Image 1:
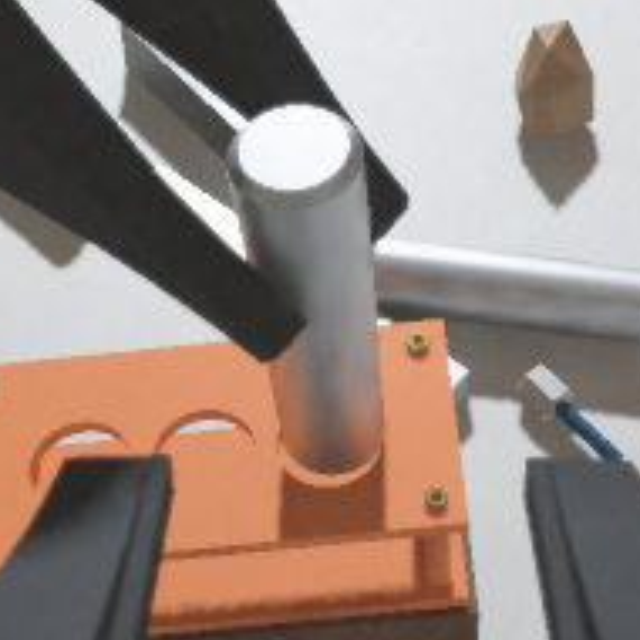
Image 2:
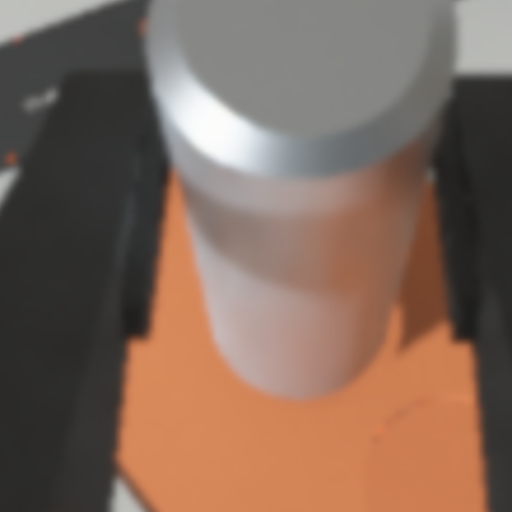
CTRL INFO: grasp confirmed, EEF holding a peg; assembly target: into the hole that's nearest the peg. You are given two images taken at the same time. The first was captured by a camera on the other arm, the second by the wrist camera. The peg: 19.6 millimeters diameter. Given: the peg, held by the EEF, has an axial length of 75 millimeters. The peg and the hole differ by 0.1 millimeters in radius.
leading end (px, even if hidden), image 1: [334, 436]
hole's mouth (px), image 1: [329, 441]
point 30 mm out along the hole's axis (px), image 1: [314, 345]
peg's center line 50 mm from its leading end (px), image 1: [309, 263]
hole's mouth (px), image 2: [312, 316]
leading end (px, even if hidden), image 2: [300, 314]
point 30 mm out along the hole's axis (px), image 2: [316, 240]
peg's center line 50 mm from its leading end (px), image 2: [301, 159]
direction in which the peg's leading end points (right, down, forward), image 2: [0.00, 0.35, 0.94]
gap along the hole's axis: 0.2 mm
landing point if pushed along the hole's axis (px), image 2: [300, 314]
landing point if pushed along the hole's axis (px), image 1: [334, 436]

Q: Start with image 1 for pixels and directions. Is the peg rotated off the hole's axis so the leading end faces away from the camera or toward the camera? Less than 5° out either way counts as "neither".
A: neither

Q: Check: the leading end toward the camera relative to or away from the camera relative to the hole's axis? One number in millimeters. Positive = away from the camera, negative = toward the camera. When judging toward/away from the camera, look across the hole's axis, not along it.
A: 0.9

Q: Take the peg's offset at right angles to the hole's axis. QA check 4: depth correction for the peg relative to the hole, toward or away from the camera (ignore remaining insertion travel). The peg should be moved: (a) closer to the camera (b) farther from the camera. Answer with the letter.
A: a

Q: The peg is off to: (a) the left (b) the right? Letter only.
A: b

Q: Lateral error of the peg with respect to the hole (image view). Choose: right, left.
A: Right

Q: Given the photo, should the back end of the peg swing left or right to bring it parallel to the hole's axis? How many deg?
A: 0°
